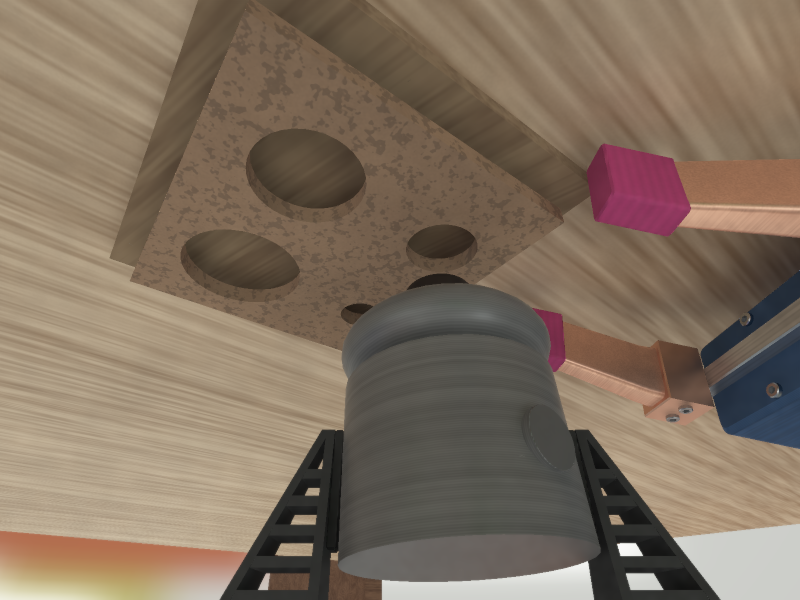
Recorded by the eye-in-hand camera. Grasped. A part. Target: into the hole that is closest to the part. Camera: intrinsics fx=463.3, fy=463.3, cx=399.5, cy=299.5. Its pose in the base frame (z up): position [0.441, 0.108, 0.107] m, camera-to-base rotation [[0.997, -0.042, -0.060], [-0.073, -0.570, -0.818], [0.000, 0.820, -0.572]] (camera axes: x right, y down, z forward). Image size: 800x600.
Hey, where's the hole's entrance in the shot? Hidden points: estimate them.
(441, 249)
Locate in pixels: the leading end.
(438, 295)
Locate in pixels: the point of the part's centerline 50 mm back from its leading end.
(458, 481)
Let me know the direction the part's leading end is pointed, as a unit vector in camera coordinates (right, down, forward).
[-0.03, -0.78, 0.62]
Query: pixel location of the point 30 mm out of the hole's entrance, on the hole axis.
(447, 337)
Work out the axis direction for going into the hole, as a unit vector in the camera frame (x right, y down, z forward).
[0.00, -0.82, 0.57]
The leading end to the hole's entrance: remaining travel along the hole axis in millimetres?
16.6 mm
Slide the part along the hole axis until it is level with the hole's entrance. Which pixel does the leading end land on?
(435, 250)
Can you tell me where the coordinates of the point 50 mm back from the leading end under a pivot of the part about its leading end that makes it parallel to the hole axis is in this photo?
(449, 485)
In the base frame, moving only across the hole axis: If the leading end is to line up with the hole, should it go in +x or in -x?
+x
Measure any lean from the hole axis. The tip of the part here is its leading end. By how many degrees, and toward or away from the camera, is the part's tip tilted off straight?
3 degrees, away from the camera.
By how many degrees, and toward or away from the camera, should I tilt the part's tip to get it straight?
3 degrees, toward the camera.
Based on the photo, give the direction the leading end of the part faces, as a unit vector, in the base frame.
[-0.04, -0.06, -1.00]
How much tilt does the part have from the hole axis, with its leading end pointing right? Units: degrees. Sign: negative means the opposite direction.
-2
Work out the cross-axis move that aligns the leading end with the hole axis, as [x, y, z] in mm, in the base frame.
[1.8, 0.1, 0.0]
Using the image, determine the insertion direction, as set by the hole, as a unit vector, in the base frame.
[0.00, 0.00, -1.00]
